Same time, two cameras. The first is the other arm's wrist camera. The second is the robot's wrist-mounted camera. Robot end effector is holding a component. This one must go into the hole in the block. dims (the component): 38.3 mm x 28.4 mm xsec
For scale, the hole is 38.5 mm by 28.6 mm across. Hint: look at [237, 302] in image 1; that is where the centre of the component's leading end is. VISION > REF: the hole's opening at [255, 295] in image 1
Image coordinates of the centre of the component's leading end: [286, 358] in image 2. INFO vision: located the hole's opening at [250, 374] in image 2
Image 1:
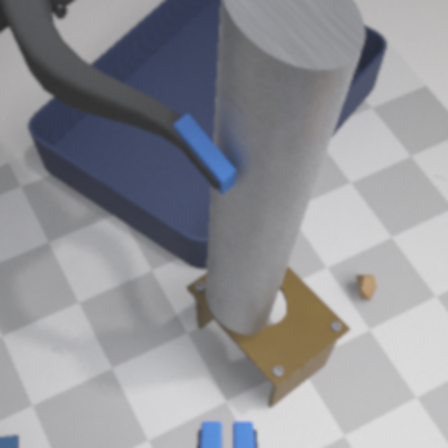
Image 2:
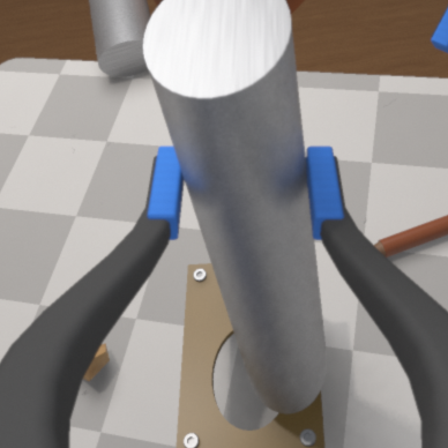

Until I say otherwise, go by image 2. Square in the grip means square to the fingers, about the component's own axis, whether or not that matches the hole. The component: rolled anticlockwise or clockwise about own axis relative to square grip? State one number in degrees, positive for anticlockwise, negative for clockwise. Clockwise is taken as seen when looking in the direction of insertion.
-1

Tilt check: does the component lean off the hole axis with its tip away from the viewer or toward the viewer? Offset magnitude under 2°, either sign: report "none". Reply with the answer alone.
Toward

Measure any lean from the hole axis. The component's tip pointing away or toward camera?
toward

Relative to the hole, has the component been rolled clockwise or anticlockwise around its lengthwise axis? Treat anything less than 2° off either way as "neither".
neither

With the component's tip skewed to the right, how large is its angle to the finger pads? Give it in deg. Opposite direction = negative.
8
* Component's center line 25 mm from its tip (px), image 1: [242, 277]
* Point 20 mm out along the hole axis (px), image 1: [258, 274]
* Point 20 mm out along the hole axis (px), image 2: [242, 355]
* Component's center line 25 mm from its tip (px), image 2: [279, 324]
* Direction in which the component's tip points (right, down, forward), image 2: [0.14, 0.68, 0.72]
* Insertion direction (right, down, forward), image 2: [0.14, 0.62, 0.77]
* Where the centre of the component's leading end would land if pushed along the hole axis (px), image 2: [288, 368]
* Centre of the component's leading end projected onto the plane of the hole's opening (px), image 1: [237, 312]

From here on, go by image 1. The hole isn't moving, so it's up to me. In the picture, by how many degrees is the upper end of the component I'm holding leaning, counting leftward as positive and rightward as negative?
-3°

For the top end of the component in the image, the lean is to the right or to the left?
right
